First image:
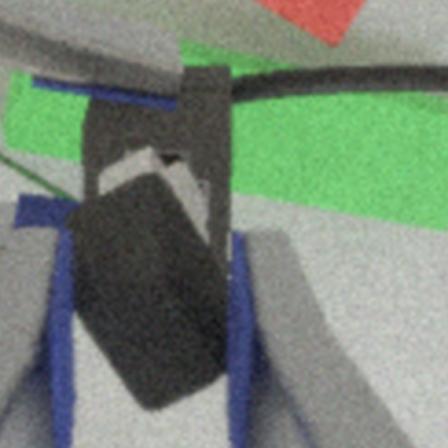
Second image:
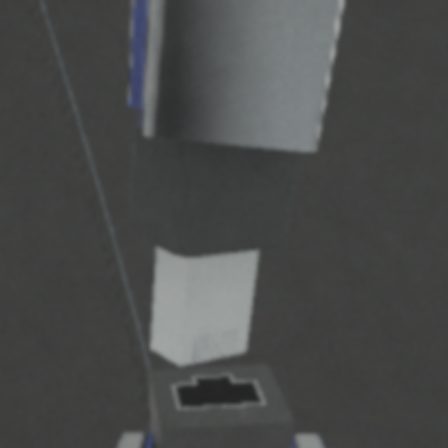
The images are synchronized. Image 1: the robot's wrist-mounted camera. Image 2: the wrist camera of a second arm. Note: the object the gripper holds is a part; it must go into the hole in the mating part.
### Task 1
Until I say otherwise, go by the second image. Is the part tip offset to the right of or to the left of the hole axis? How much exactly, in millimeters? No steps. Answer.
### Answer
left, 2.8 mm

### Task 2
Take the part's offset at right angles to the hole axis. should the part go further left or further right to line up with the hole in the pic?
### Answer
further right

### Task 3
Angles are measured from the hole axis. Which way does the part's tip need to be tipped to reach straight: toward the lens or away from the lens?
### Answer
Away from the lens, by 3°.

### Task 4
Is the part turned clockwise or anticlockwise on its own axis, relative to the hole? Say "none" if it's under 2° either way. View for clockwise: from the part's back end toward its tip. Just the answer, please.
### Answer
anticlockwise

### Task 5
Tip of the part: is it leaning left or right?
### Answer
Left.

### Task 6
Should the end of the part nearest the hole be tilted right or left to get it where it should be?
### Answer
right

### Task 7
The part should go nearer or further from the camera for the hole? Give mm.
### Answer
Further, 0.8 mm.
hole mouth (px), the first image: [156, 202]
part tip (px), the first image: [151, 199]
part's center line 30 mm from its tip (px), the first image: [151, 332]
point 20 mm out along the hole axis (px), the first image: [150, 265]
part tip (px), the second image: [198, 351]
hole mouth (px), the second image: [218, 394]
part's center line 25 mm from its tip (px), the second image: [217, 155]
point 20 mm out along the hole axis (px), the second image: [220, 255]
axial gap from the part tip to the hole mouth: 7.0 mm
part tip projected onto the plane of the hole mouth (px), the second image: [198, 396]
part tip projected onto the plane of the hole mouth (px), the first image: [153, 179]
